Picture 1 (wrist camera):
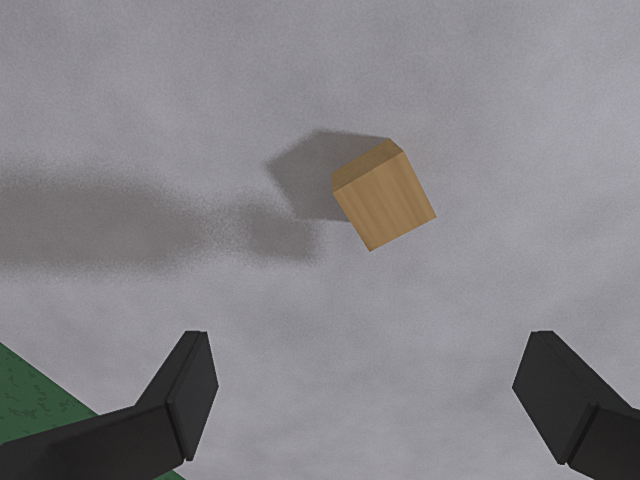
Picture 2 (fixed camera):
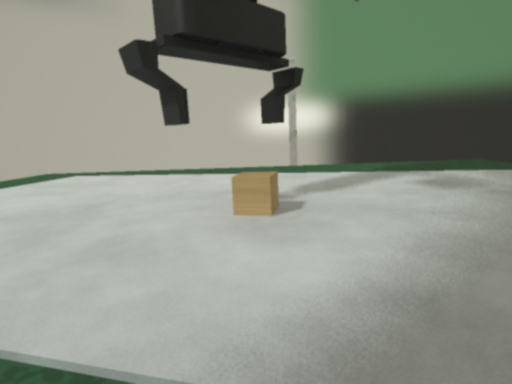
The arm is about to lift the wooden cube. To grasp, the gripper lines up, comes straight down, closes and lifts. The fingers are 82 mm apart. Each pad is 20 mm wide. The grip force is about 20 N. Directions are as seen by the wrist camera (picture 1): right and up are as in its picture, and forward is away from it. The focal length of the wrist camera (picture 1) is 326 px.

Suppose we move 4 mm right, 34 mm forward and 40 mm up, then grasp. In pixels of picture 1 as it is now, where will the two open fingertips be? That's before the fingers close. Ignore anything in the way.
(254, 220) and (474, 219)

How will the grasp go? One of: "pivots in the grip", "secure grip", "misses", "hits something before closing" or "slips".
secure grip
